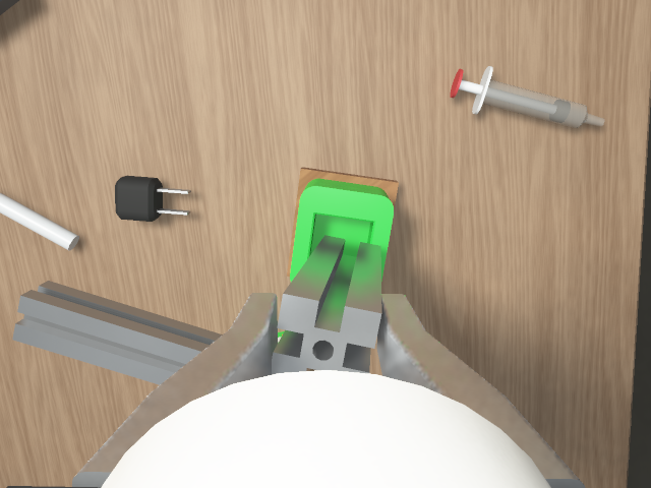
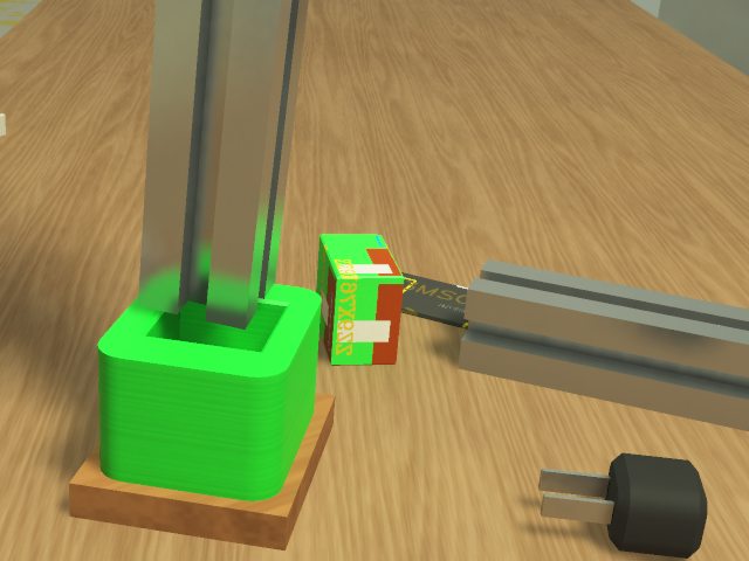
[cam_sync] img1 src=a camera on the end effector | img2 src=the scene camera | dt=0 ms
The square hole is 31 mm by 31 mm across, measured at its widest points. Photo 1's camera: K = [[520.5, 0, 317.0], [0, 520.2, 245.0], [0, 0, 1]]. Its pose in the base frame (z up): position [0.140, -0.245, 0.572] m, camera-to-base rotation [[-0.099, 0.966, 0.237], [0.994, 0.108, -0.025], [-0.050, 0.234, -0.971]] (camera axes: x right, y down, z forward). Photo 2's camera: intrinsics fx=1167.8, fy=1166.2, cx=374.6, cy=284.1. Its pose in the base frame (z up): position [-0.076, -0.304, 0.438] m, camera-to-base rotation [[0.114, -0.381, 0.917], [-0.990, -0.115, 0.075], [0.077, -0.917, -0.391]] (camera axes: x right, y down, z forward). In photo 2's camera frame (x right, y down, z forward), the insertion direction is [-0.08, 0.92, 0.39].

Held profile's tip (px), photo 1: [347, 267]
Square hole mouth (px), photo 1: [340, 246]
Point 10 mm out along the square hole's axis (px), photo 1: [339, 251]
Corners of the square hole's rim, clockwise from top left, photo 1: [315, 214], [373, 222], [364, 278], [307, 270]
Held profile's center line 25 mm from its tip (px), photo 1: [344, 278]
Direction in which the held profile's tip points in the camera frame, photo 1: [0.12, -0.16, 0.98]
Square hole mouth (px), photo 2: [218, 318]
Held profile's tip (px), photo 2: [208, 293]
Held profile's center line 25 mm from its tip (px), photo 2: [216, 212]
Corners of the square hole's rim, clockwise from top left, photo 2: [180, 289], [286, 303], [260, 350], [143, 334]
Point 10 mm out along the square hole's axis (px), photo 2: [219, 284]
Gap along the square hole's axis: 2.2 mm
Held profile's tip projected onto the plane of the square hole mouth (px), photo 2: [208, 300]
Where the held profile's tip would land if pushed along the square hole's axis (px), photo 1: [347, 266]

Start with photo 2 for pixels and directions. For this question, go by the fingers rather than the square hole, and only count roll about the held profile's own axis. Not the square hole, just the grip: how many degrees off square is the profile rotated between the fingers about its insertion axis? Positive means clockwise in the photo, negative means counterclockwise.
9.8°

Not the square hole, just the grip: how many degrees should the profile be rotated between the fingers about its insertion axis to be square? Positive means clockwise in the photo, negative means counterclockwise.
-9.8°

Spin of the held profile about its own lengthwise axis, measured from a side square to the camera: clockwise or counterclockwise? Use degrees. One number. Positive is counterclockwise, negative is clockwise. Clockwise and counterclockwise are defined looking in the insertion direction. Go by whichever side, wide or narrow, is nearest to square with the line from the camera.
-15.7

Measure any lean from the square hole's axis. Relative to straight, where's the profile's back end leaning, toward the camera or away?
It's leaning toward the camera.

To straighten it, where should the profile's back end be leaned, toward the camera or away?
It should be leaned away from the camera.

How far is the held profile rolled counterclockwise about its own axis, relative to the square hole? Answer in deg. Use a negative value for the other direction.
-1.7

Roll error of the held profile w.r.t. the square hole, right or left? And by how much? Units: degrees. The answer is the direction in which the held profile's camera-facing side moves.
1.7° left

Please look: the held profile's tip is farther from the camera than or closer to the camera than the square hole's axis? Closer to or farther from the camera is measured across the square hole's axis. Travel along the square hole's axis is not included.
Farther

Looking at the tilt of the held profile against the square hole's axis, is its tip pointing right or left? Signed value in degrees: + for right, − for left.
-3.4

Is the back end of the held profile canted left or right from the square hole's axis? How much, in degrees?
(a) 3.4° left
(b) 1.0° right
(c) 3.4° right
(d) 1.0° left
c
